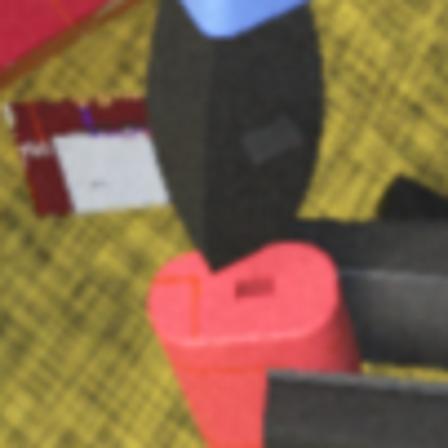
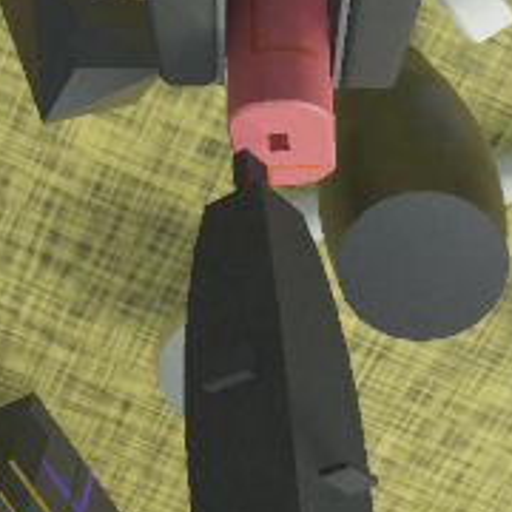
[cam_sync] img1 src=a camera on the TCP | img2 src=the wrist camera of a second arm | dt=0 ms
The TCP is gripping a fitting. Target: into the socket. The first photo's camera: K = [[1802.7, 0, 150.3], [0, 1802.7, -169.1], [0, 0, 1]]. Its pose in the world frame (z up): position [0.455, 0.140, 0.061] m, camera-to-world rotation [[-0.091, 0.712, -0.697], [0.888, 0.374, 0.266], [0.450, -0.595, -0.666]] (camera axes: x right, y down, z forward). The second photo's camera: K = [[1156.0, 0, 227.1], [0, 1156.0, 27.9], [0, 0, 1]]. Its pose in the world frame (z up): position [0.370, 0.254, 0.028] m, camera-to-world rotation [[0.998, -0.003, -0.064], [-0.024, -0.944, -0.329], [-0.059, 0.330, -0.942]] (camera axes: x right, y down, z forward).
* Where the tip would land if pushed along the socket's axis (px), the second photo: [249, 154]
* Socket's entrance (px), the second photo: [278, 142]
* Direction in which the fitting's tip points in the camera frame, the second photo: [-0.07, -0.72, 0.69]
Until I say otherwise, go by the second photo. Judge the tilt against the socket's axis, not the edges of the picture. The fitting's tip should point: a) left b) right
b
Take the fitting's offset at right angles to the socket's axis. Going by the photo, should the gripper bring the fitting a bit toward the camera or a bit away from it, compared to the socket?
A bit toward the camera, 2.6 mm.
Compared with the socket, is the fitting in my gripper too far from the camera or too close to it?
It's too far from the camera.
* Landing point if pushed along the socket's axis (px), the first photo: [229, 261]
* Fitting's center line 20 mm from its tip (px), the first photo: [232, 155]
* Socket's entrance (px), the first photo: [254, 287]
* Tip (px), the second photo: [249, 159]
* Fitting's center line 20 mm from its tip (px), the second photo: [268, 353]
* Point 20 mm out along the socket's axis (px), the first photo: [213, 169]
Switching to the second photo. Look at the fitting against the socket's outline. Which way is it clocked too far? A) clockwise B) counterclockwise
B
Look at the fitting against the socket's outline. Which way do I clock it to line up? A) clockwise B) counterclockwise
A
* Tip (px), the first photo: [228, 258]
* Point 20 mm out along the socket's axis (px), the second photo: [283, 358]
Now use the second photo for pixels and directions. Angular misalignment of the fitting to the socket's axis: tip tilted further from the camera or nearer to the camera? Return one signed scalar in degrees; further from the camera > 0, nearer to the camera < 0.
12
